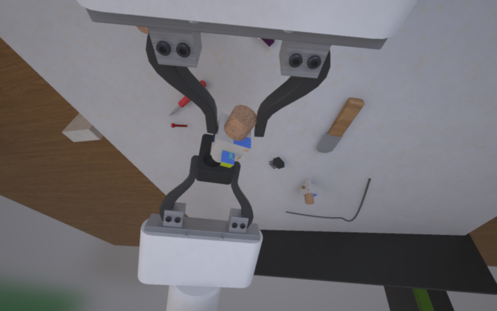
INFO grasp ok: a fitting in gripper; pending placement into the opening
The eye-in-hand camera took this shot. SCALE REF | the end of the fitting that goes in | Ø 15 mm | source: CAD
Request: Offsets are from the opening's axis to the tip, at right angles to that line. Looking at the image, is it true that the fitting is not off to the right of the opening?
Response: No
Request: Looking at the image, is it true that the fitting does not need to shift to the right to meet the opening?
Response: Yes
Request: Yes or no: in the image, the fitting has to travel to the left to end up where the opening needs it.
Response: Yes
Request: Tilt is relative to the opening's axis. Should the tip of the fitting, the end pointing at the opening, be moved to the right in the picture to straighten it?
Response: Yes
